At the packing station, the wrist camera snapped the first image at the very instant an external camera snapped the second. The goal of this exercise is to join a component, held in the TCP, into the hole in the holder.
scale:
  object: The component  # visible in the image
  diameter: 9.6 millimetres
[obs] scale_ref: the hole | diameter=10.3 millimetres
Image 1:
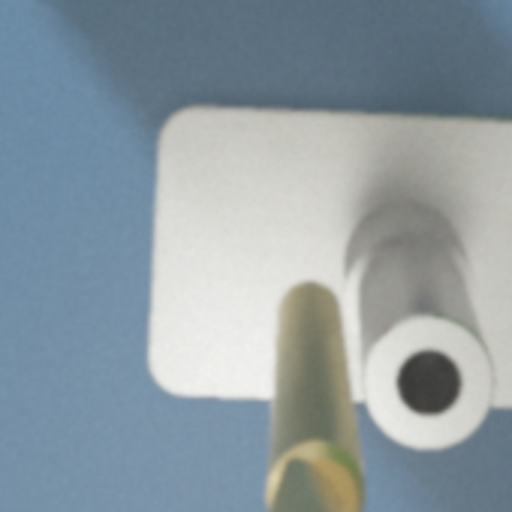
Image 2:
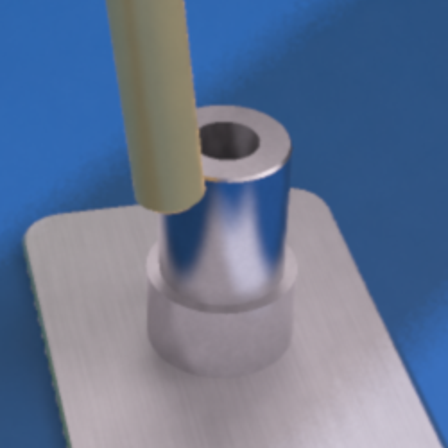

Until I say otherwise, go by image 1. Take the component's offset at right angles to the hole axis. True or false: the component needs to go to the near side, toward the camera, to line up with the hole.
False

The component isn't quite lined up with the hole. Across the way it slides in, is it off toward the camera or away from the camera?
toward

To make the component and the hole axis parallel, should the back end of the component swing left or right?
left

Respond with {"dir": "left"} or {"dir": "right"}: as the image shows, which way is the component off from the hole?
{"dir": "left"}

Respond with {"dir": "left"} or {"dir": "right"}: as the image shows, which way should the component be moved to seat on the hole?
{"dir": "right"}

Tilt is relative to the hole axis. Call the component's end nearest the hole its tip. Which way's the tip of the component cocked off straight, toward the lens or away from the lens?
Away

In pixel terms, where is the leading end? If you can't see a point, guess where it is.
(309, 312)

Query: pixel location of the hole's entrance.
(428, 382)

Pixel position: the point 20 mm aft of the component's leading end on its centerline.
(312, 385)

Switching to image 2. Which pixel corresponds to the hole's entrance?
(225, 140)

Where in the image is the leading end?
(170, 197)

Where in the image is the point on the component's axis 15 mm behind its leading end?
(158, 103)

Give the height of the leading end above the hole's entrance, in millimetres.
4.7

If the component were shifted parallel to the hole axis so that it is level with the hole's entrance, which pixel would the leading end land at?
(170, 224)

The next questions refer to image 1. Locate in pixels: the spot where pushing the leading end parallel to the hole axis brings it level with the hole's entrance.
(309, 295)
